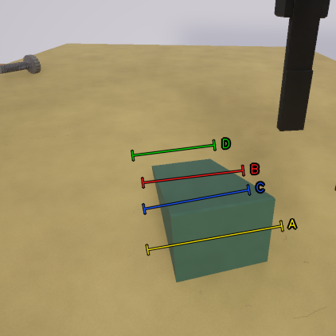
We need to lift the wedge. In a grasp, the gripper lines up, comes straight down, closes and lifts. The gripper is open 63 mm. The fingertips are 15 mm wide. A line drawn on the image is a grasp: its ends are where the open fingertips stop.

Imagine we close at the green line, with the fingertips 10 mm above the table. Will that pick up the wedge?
No.
